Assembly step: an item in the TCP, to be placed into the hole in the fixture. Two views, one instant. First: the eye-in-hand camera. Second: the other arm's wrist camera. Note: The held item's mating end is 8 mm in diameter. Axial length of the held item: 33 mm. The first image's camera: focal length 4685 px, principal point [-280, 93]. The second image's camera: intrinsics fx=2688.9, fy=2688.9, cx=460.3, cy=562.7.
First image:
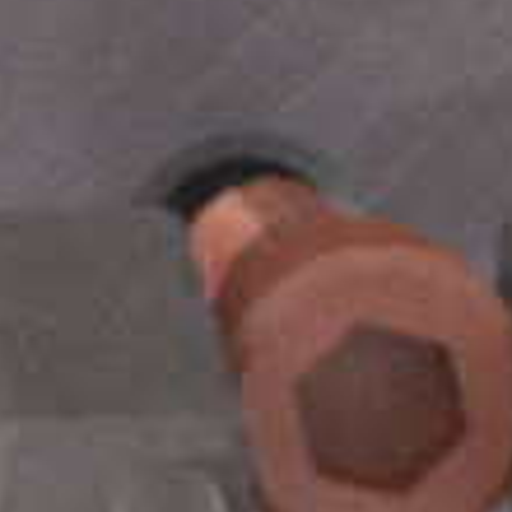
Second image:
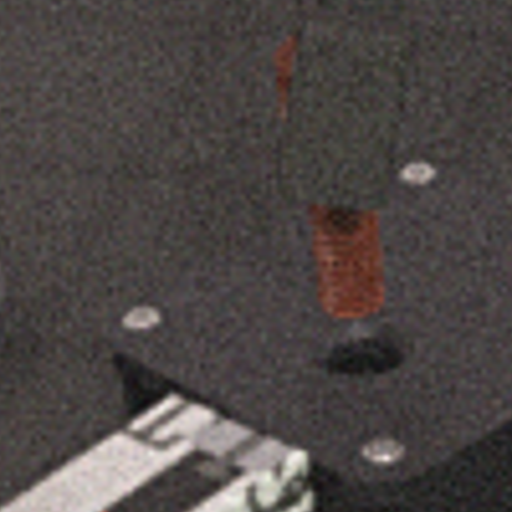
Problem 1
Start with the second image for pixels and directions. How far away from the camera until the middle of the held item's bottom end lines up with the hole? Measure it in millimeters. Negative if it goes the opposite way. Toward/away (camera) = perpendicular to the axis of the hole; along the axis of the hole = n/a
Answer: -0.1
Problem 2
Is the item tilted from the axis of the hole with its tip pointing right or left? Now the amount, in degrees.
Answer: 0 deg
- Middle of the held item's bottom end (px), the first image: [267, 263]
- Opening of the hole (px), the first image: [248, 259]
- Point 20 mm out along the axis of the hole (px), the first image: [308, 339]
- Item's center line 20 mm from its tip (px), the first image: [331, 347]
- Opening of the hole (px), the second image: [363, 349]
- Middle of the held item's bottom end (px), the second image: [351, 301]
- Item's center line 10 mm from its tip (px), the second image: [345, 227]
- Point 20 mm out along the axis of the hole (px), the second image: [351, 201]
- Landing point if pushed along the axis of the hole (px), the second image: [355, 349]
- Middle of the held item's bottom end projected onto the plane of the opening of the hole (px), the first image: [249, 239]
